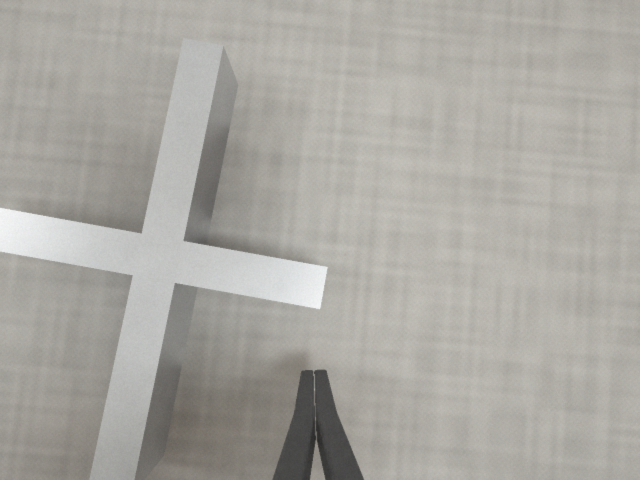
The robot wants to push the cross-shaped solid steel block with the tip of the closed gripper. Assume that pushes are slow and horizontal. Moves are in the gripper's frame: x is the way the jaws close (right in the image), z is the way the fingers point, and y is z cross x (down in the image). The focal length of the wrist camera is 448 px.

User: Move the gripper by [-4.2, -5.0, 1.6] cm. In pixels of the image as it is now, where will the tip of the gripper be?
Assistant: [193, 241]

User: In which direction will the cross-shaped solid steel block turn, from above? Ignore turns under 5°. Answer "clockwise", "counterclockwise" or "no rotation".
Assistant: counterclockwise
